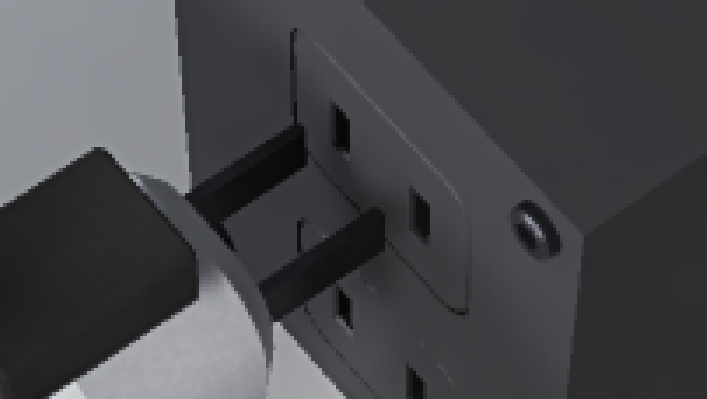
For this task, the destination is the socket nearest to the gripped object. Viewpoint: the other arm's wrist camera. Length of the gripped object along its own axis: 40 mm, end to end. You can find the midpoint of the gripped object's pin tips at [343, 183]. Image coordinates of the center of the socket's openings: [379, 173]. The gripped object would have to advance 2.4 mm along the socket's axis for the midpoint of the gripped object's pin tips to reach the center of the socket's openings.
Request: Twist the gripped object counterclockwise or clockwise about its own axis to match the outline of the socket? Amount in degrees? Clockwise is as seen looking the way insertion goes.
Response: 1° clockwise
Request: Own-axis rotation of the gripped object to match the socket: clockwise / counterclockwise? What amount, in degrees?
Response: 1° clockwise
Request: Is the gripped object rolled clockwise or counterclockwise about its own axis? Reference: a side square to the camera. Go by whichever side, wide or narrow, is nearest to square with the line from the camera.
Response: counterclockwise
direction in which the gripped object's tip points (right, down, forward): [0.79, -0.54, 0.30]
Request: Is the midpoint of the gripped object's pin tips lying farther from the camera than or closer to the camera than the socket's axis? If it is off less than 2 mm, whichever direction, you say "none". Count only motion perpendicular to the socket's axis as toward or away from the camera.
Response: farther
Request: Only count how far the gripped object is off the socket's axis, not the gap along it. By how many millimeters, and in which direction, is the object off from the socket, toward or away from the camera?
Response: 4 mm away from the camera
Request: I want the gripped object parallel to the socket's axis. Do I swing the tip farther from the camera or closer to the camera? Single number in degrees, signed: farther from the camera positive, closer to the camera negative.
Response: 0
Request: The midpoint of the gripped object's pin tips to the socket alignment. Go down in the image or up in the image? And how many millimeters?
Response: 1 mm down
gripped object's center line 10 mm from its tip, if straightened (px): [263, 236]
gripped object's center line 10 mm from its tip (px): [263, 236]
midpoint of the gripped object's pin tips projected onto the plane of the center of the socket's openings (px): [362, 171]
